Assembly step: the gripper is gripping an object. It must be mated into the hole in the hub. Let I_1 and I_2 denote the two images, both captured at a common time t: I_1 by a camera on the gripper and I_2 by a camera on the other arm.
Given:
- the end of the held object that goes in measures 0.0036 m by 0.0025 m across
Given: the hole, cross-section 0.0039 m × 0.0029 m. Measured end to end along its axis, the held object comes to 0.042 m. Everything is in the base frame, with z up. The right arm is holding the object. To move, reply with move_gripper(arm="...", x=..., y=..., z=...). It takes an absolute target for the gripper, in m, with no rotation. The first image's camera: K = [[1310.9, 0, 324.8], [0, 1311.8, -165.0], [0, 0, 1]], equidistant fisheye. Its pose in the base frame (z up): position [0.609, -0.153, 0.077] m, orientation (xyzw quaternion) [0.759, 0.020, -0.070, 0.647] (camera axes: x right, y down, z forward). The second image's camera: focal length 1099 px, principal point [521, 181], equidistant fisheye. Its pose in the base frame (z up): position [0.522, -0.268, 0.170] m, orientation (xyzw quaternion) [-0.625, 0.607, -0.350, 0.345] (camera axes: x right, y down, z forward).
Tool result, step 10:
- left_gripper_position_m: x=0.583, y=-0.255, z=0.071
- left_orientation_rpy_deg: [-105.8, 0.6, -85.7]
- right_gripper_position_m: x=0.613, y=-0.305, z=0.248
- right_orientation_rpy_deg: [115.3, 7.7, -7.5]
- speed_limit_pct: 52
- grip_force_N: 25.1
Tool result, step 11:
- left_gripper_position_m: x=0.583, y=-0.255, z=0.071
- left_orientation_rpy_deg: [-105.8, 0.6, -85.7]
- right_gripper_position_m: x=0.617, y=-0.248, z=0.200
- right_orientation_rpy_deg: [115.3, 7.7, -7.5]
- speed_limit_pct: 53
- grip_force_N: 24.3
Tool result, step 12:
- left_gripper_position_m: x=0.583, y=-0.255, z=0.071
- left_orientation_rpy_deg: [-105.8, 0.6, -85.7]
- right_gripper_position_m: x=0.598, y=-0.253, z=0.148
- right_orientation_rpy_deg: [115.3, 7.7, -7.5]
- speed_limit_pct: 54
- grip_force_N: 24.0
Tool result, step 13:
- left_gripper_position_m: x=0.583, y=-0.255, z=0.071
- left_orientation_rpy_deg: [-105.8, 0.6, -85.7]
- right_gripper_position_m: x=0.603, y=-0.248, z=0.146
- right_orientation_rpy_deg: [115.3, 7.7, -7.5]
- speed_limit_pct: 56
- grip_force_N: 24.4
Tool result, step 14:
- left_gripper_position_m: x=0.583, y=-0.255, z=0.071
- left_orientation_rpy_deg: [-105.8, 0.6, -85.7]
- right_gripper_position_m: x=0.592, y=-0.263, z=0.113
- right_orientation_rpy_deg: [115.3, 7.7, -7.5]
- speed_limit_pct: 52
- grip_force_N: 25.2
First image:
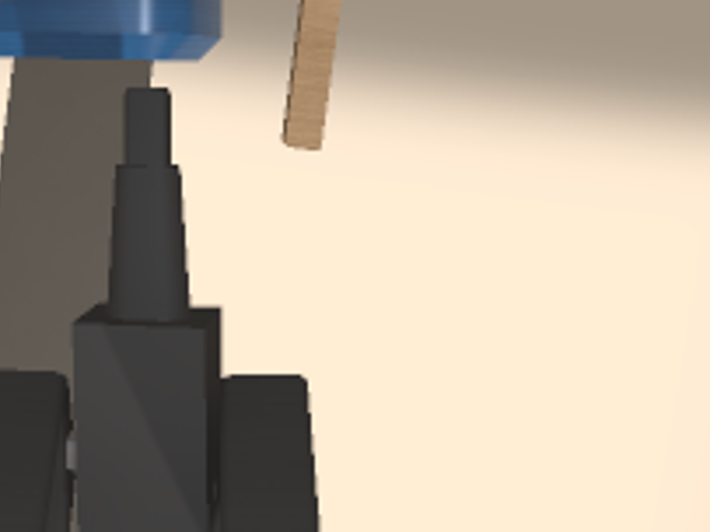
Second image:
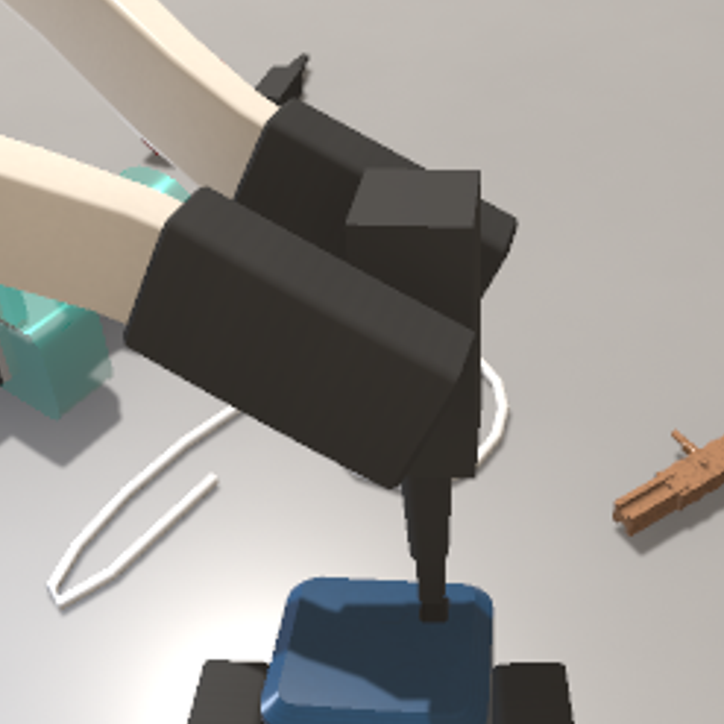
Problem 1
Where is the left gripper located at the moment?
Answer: x=0.583, y=-0.255, z=0.071
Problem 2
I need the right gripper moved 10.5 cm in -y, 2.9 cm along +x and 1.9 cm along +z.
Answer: move_gripper(arm="right", x=0.621, y=-0.368, z=0.132)
